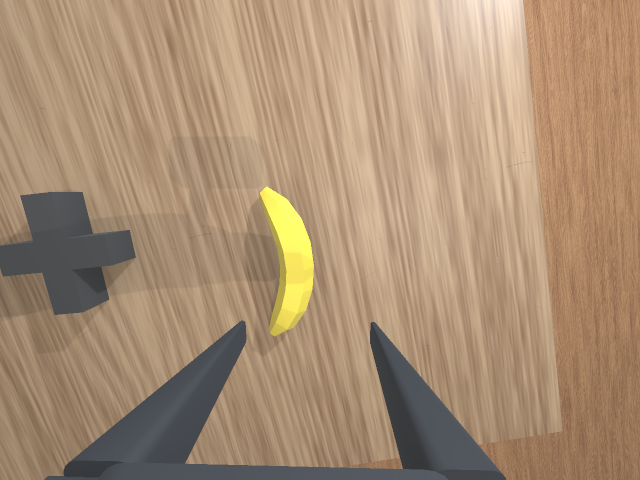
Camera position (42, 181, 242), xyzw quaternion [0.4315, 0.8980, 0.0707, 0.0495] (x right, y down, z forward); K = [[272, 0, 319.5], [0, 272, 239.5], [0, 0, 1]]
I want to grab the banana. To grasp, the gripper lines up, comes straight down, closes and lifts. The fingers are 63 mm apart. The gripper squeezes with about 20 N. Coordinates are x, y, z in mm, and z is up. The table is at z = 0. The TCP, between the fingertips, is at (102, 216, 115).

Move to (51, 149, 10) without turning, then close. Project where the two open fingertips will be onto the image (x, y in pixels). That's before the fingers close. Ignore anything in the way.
(253, 178) and (328, 178)

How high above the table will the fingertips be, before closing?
10 mm

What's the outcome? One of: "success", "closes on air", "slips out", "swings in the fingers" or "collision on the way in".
closes on air
